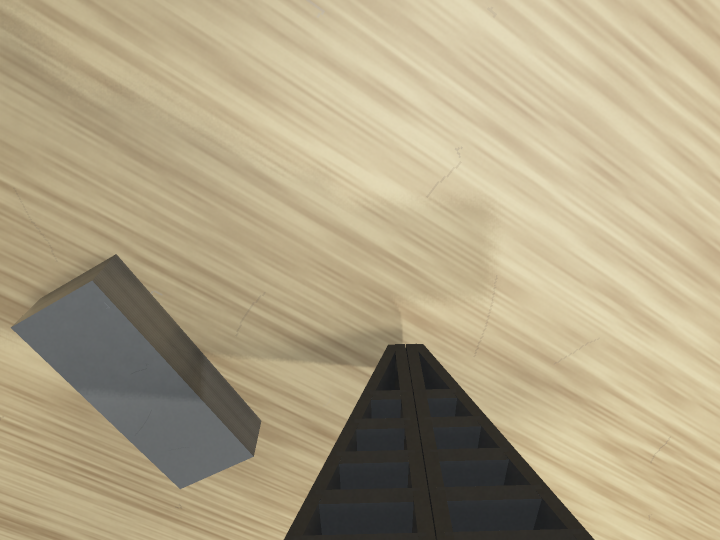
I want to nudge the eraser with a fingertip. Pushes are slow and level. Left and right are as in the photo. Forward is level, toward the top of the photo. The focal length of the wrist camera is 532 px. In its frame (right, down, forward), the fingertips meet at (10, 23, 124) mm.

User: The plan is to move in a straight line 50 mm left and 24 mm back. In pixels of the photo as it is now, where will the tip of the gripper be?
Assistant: (202, 444)

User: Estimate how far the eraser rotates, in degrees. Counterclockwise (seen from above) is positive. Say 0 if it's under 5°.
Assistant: -28
